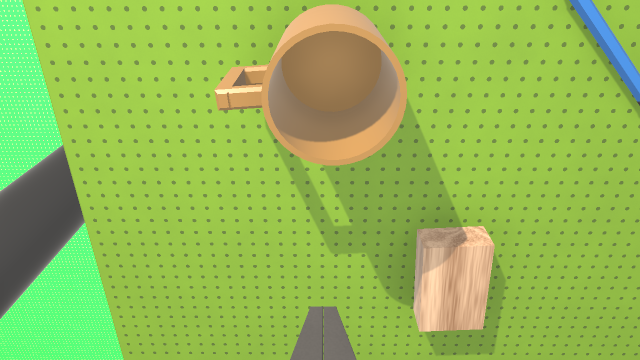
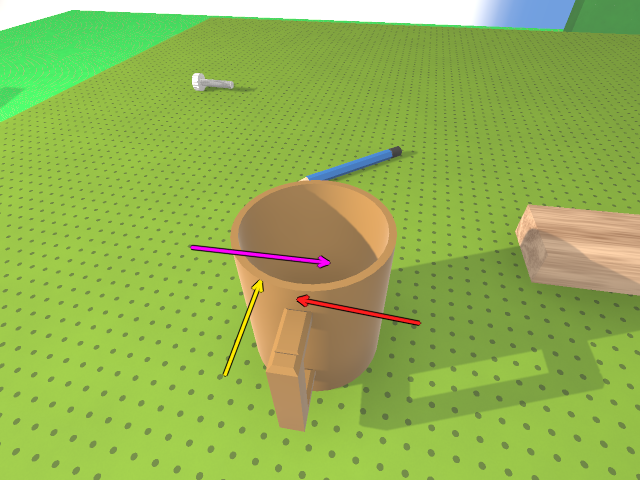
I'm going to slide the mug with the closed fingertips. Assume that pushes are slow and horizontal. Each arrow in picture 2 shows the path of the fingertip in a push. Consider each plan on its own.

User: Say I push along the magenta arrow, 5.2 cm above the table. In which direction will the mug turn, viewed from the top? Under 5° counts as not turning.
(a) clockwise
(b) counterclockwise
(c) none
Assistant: a

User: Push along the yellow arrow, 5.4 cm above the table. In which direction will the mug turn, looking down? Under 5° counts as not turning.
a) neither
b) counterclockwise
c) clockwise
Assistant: c
